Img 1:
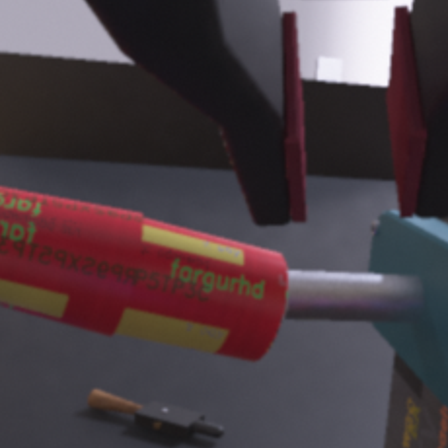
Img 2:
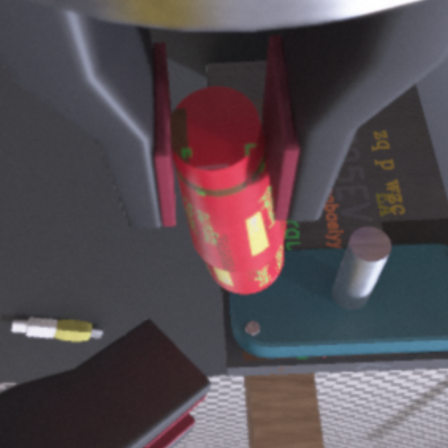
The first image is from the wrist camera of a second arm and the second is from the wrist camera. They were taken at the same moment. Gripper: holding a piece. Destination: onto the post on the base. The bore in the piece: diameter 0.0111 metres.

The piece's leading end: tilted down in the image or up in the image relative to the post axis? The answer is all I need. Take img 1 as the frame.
down

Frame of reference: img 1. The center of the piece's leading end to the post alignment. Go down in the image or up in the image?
up

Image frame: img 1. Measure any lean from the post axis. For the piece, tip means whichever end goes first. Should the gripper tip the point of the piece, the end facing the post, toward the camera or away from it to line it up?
Toward the camera

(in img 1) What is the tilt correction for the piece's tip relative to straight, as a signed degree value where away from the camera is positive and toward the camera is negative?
-10°

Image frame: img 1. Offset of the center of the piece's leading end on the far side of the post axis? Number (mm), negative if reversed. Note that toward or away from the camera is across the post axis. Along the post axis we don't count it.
-33.8

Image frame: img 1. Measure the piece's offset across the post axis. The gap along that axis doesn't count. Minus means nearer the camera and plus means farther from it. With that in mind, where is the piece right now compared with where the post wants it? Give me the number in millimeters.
-33.8 mm
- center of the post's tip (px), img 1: (283, 295)
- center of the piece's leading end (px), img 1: (266, 307)
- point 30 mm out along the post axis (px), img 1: (140, 290)
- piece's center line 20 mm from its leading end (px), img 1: (150, 280)
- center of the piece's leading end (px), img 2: (244, 256)
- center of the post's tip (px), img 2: (370, 244)
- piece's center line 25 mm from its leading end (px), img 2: (237, 224)
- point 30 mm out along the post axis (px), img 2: (398, 176)
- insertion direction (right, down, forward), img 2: [0.05, 0.50, 0.87]
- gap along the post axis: 9.1 mm
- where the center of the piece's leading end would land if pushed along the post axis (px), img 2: (243, 273)
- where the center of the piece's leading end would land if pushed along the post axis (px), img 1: (318, 308)

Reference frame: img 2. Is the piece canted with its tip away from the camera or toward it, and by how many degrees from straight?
Tip away from the camera, 15°
